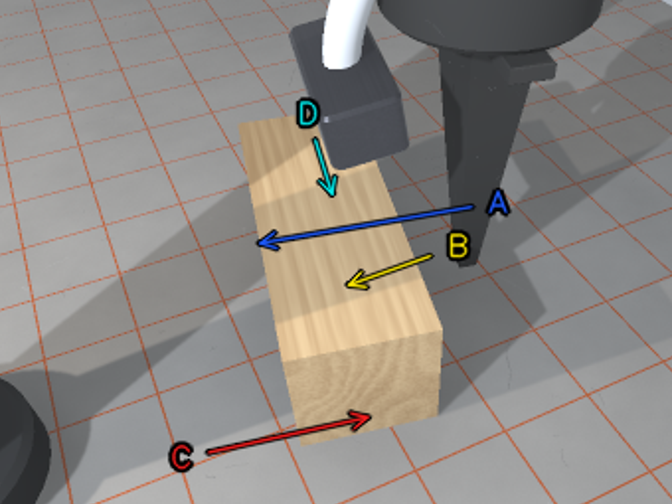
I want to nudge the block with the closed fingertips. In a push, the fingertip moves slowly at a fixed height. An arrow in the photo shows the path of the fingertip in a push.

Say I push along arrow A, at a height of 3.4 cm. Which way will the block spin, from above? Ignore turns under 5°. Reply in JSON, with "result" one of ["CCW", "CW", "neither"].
{"result": "CCW"}

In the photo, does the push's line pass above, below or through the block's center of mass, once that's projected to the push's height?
Above it

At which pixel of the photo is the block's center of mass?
(330, 259)
